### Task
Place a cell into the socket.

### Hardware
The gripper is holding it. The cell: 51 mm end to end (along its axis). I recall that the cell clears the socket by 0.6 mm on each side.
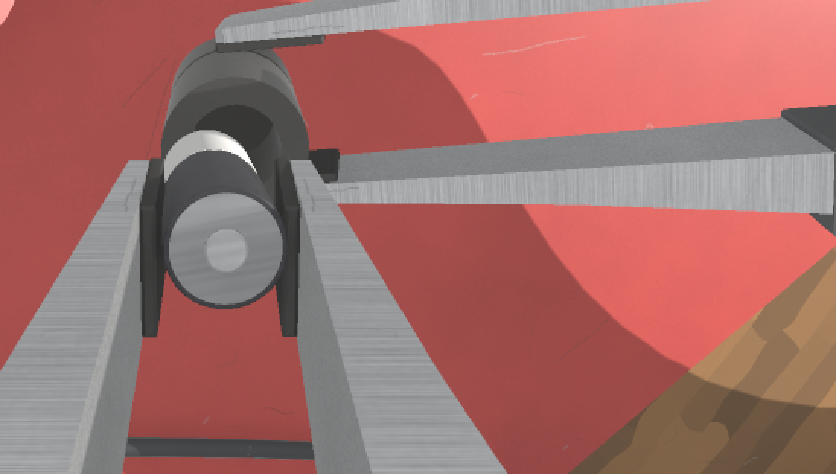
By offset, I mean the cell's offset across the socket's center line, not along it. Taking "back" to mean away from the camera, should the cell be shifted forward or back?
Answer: forward
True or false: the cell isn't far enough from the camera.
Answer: False
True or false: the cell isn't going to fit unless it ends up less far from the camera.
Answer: True
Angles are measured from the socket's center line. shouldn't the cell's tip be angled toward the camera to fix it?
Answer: yes
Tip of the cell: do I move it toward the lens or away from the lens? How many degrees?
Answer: Toward the lens, 8°
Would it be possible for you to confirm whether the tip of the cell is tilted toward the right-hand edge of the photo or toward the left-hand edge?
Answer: It is tilted toward the left-hand edge.
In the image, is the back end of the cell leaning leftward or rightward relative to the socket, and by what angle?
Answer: Rightward, 3°
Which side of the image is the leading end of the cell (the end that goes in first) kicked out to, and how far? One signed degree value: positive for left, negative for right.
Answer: 3°
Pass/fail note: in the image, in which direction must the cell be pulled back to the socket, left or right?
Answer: Right
